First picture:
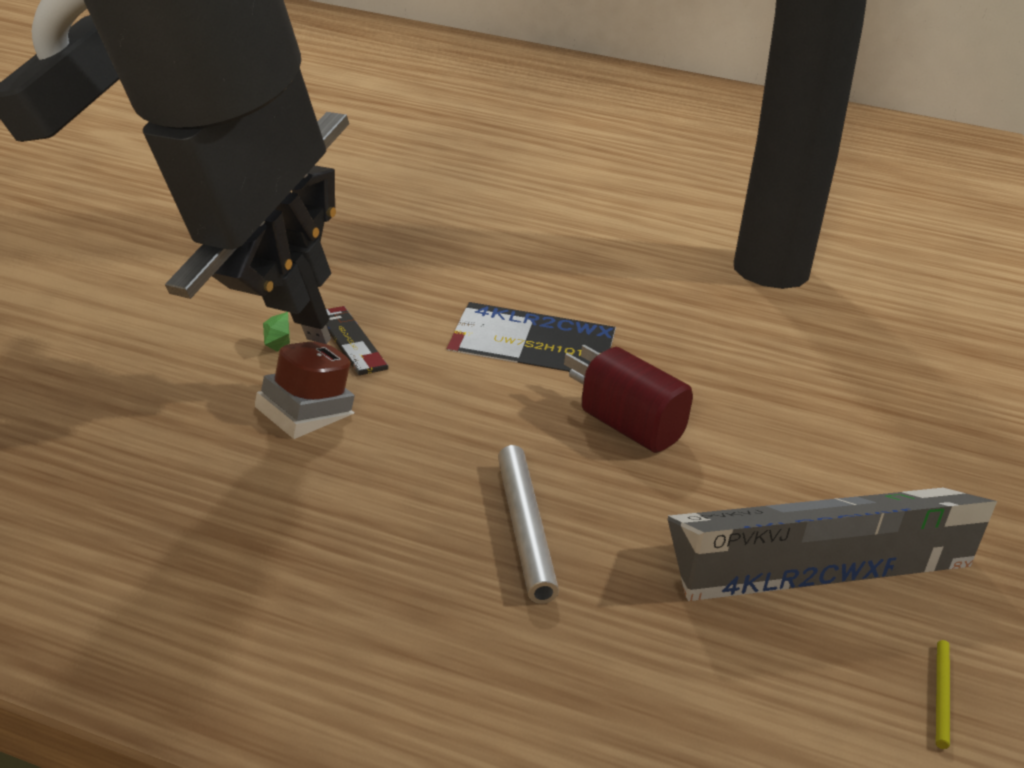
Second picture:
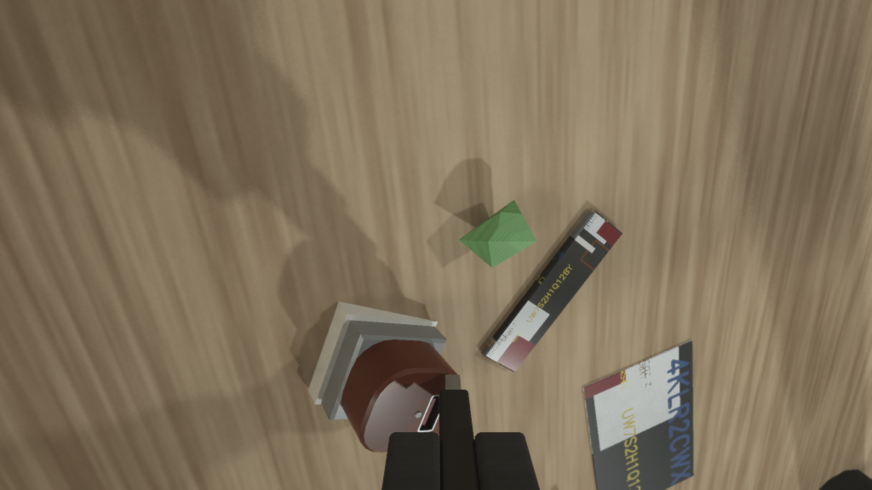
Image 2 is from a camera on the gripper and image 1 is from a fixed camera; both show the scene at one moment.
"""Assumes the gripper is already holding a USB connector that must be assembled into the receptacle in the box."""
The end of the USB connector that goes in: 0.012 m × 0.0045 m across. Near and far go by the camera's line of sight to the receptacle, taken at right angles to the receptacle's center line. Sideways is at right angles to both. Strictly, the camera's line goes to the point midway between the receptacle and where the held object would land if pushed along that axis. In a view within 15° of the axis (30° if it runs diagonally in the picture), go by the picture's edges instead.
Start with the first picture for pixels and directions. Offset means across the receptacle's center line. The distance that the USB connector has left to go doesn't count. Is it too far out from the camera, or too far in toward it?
Too far out from the camera, 8.1 mm.
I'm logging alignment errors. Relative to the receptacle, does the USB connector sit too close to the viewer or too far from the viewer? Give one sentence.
It sits too far from the viewer.
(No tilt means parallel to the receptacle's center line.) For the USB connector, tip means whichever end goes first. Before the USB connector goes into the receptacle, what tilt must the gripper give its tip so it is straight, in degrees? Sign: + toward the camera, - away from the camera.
+22°
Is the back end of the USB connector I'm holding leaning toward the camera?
Yes.
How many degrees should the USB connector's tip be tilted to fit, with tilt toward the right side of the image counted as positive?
-24°
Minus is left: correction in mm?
5.7 mm
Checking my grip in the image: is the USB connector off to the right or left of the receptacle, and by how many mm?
Left, 5.7 mm
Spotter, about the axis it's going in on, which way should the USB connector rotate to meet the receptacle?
Clockwise
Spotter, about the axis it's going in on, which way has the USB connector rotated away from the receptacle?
Counterclockwise
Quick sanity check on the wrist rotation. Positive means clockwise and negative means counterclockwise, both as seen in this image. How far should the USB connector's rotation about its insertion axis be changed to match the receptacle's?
21°
